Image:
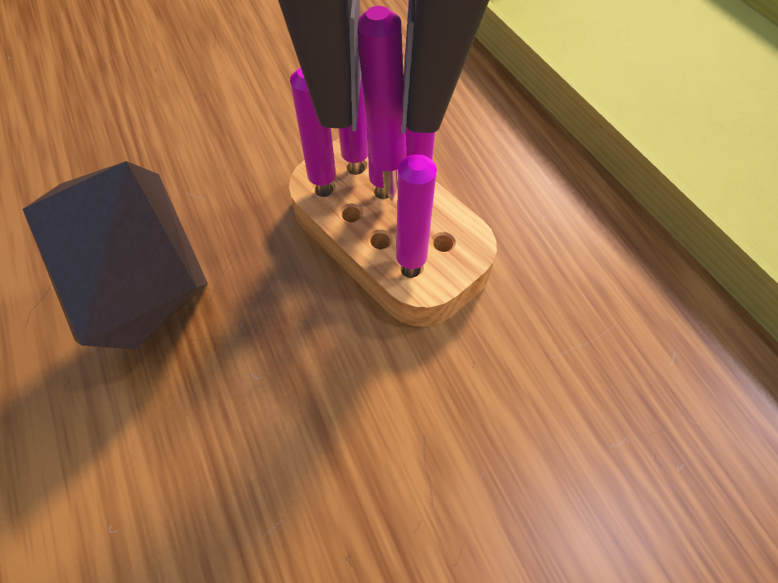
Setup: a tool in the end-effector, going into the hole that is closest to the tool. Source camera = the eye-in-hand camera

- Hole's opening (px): (380, 239)
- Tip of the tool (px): (391, 200)
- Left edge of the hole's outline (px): (370, 239)
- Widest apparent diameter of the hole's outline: 20 px
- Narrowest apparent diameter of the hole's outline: 16 px
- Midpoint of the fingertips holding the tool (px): (380, 104)
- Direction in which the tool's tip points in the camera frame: [0.05, 0.52, 0.85]
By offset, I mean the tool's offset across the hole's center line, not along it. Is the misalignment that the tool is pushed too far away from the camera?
No
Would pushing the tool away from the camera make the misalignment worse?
No
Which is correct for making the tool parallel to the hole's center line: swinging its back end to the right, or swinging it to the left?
Right
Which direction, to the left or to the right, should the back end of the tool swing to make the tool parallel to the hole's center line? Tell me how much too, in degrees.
Right, 3°
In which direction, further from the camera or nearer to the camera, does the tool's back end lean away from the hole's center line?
Further
